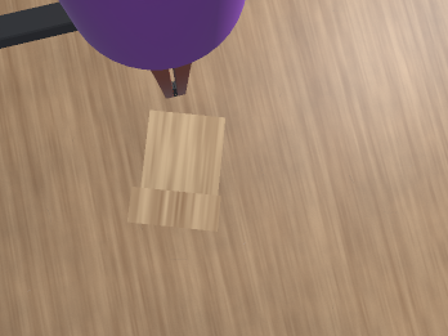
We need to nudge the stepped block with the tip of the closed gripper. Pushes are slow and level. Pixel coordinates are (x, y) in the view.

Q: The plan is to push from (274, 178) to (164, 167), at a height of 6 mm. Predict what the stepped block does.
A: It slides, and turns counterclockwise by about 45° (seen from above).
